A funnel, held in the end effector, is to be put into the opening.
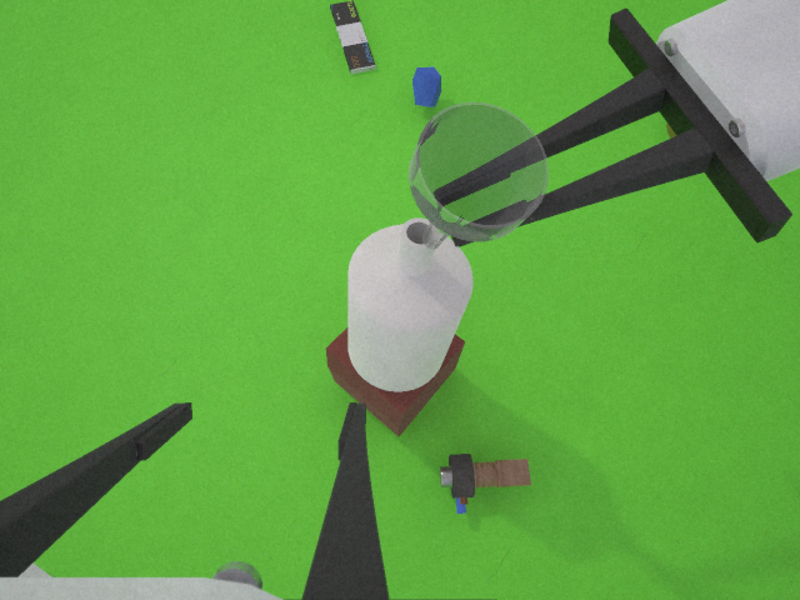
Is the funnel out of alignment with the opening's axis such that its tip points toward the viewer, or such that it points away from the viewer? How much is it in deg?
Away, 13°
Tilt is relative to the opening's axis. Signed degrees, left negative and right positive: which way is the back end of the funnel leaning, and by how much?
+8°
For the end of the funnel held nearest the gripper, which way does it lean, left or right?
right
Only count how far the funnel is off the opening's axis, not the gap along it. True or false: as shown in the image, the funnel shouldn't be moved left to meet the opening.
False
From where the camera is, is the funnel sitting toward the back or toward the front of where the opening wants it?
front
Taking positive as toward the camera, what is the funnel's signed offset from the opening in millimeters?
+3 mm
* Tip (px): (431, 240)
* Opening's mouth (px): (419, 233)
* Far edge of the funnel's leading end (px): (434, 231)
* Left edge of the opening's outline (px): (406, 230)
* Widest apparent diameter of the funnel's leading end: 19 px
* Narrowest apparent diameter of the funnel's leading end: 18 px
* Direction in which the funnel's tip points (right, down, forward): [-0.18, 0.24, 0.95]
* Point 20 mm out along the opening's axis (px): (427, 198)
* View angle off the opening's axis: 37°
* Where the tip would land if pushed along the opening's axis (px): (431, 243)
